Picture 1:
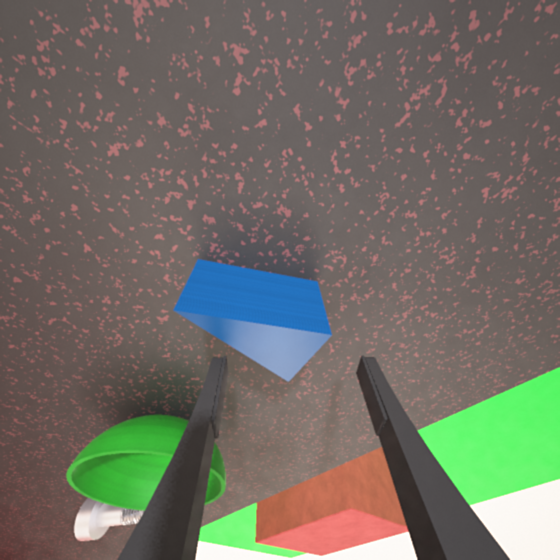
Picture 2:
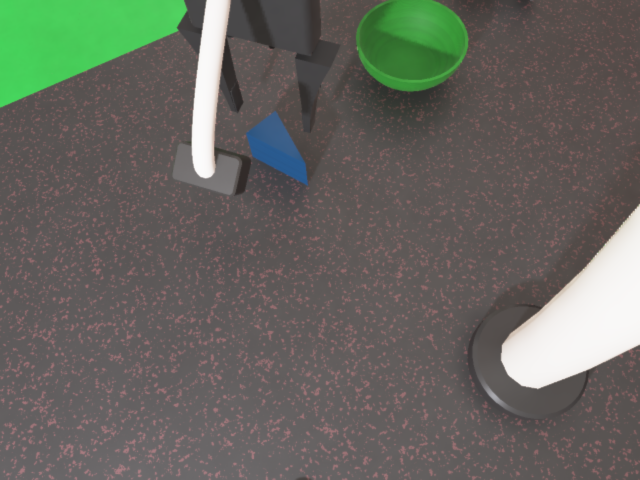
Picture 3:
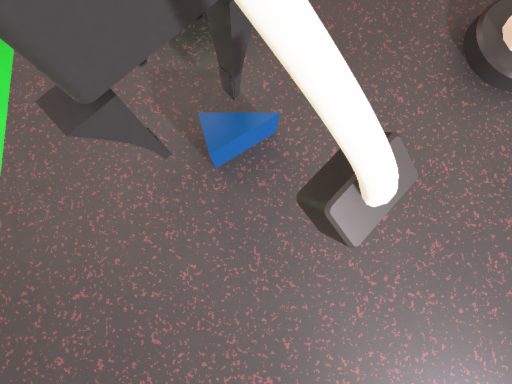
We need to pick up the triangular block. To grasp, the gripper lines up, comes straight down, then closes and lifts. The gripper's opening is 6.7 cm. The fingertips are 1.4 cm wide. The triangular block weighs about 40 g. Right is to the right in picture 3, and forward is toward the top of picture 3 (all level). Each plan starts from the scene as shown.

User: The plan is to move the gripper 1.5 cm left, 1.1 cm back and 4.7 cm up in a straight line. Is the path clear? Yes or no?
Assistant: Yes

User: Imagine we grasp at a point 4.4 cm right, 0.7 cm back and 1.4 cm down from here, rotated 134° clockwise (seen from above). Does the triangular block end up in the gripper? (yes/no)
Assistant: yes

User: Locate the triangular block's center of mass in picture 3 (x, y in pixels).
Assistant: [231, 135]

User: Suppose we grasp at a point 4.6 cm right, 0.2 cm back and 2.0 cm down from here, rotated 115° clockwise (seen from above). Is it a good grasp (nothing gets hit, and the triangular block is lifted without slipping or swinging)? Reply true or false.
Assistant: true

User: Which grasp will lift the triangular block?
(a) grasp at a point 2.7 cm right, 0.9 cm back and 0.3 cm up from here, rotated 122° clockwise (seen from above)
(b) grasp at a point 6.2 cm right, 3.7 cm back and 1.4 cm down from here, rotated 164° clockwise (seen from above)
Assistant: (a)

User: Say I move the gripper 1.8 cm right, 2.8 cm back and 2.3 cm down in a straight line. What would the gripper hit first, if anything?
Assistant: The triangular block

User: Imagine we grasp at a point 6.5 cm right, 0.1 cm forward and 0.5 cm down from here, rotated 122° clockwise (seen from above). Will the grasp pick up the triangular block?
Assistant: Yes.

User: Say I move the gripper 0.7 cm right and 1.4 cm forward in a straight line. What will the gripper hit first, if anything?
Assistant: Nothing

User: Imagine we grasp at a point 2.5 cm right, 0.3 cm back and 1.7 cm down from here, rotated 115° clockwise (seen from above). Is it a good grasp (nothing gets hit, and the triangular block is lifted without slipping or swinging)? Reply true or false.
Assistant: true

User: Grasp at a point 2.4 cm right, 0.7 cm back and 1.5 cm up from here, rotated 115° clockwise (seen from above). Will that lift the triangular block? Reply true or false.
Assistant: false

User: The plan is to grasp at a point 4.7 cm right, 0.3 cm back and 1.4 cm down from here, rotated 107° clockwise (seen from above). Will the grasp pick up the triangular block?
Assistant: Yes
